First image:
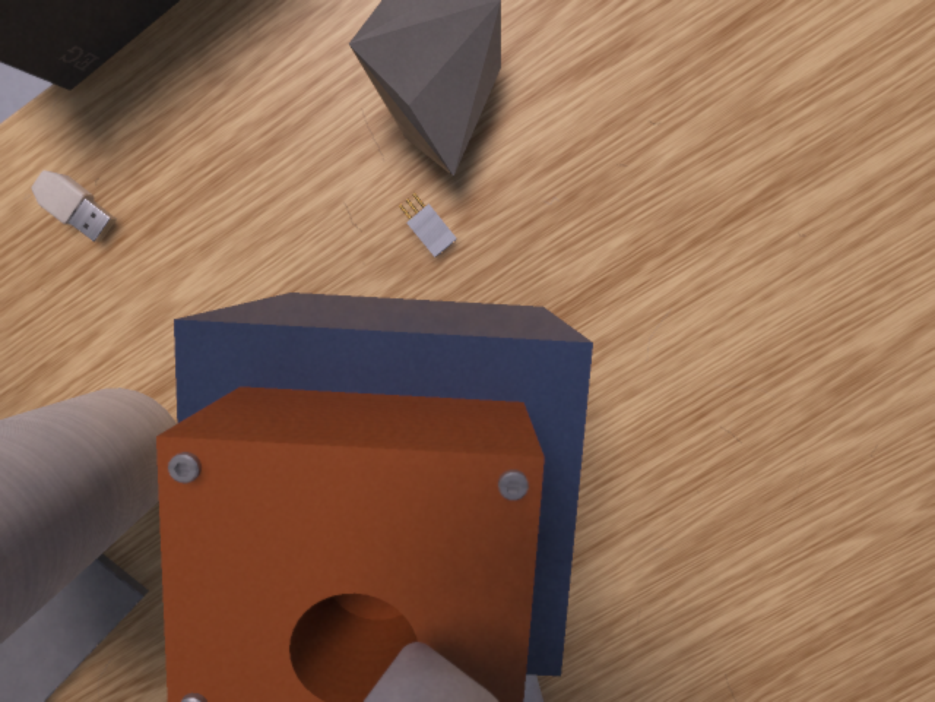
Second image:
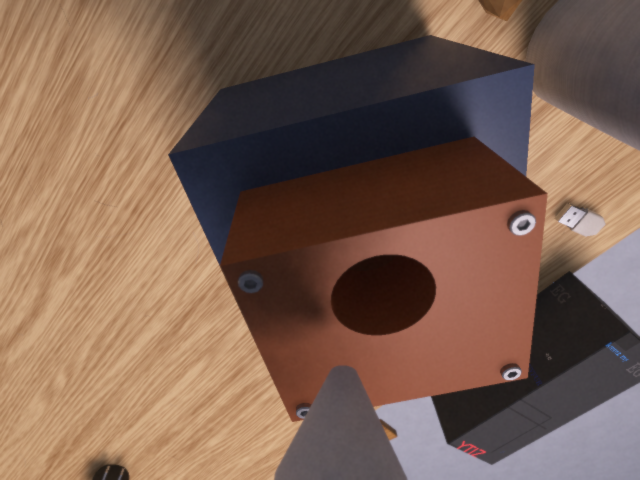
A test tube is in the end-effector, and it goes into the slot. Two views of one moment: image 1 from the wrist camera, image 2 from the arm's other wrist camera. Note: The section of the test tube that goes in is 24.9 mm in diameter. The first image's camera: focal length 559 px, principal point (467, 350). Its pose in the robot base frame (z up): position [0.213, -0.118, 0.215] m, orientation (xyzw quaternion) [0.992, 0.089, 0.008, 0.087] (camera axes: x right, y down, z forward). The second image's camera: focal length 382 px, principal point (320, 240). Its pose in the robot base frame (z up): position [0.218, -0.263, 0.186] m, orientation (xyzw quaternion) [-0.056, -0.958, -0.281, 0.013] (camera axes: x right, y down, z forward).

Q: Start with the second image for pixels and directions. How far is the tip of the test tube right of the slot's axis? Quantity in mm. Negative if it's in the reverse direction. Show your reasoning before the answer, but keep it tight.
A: Tip at (343, 372), slot at (383, 297)
Gap along the axis ≈ 12.2 mm
Pushed straight in, it lands at (338, 333)
Its miss has a component of 51.3 px left
Scale that way ≈ 3.99 px/mm
Offset = 51.3 / 3.99 = 12.9 mm
=> -12.9
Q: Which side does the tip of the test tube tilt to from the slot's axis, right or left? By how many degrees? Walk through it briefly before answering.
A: Tip at (343, 372)
20 mm back along its center line: (341, 467)
If it were straight, that would be at (355, 461)
The difference has a component of 15.6 px left
At about 5.25 px/mm, that's 15.6 / 5.25 = 3.0 mm
Its tail end leans asin(3.0 / 20) = 9° that way, so its tip points right
=> 9 deg right
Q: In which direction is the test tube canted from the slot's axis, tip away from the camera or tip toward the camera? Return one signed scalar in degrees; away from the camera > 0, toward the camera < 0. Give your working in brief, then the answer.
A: Tip at (343, 372)
20 mm back along its center line: (341, 467)
If it were straight, that would be at (355, 461)
The difference has a component of 6.0 px away from the camera
At about 2.8 px/mm, that's 6.0 / 2.8 = 2.1 mm
Its tail end leans asin(2.1 / 20) = 6° that way, so its tip points toward the camera
=> -6
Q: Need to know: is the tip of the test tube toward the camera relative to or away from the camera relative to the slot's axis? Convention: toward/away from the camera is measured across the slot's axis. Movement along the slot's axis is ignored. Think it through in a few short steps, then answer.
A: The second image: tip at (343, 372), slot at (383, 297)
The first image: tip at (415, 659), slot at (354, 652)
Let g be the gap along the axis, d the offset away from the second image's camera, and s the offset to the right in the second image
s ≈ -12.8 mm
In the second image it looks 14.1 mm out along the axis: 0.68 g + 0.73 d + 0.07 s = 14.1
In the first image it looks -1.3 mm out along the axis: 0.64 g - 0.76 d + 0.16 s = -1.3
Solving: g = 12.1 mm, d = 9.2 mm
=> Away
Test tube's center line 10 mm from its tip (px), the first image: (420, 698)
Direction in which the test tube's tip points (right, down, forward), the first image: [-0.16, -0.08, 0.98]
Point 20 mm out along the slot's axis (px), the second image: (403, 364)
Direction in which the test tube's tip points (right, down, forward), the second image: [0.07, -0.64, 0.76]
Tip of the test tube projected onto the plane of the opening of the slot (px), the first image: (421, 614)
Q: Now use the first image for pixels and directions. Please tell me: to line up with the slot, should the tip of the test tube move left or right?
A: Left
